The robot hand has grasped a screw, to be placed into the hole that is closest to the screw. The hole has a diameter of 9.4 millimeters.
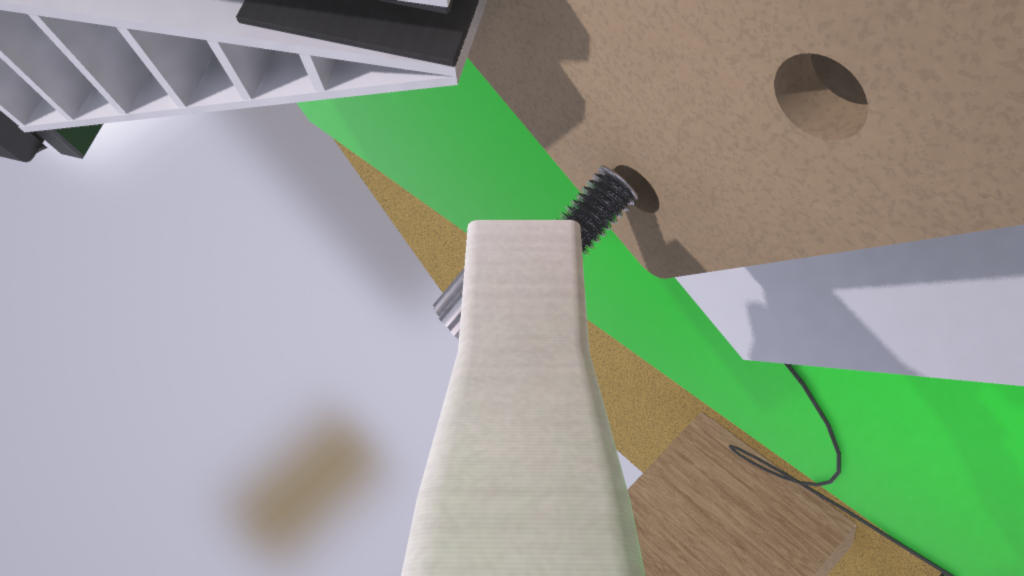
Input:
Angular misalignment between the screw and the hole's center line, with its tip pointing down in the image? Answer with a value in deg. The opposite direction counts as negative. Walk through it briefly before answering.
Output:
Tip at x=620, y=181
10 mm back along its center line: x=577, y=231
If it were straight, that would be at x=574, y=222
The difference has a component of 7.9 px down in the image
At about 6.59 px/mm, that's 7.9 / 6.59 = 1.2 mm
Its rear end leans asin(1.2 / 10) = 7° that way, so its tip points up in the image
=> -7
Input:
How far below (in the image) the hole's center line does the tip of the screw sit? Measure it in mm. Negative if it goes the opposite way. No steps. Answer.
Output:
-2.6
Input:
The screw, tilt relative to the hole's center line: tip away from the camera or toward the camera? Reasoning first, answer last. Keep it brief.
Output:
If it were straight, the screw would be seen about 65° from end-on
It's seen about 81° from end-on
Its rear end leans 81 - 65 = 16° away from the camera, so its tip points toward the camera
=> Toward
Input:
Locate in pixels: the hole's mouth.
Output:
x=636, y=189
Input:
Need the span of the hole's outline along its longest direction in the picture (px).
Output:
61 px
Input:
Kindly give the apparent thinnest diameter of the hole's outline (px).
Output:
27 px
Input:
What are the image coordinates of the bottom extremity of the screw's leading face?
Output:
x=639, y=197
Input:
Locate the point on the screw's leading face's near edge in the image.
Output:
x=623, y=178
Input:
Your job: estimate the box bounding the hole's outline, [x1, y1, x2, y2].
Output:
[613, 165, 659, 213]
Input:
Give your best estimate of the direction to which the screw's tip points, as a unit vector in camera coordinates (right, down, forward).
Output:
[0.65, -0.76, -0.07]
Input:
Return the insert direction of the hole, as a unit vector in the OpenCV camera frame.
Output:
[0.72, -0.66, 0.21]
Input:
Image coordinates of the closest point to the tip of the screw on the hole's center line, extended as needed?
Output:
x=630, y=194
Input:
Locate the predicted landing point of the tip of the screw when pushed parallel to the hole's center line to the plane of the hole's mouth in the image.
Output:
x=625, y=176
